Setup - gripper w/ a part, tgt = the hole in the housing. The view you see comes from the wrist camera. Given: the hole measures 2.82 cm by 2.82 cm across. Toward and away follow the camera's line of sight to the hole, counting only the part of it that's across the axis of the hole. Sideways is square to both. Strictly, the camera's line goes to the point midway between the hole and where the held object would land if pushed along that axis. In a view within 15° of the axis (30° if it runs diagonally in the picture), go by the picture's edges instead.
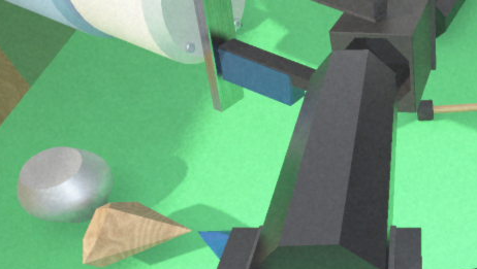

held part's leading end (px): x=355, y=90
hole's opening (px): x=374, y=74
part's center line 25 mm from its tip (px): x=348, y=129
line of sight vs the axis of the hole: 28°
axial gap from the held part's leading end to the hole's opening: 31.0 mm
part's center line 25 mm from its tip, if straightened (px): x=334, y=129
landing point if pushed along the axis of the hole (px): x=376, y=53
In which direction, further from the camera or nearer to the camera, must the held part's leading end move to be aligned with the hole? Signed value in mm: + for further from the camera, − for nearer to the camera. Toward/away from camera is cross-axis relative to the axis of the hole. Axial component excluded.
8.0
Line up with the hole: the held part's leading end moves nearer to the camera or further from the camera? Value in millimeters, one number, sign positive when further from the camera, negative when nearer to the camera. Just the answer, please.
8.0
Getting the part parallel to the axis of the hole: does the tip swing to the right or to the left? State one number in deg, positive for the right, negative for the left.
9
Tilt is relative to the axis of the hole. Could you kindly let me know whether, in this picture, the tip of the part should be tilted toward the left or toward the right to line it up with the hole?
The tip should be tilted toward the right.
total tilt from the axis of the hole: 10°
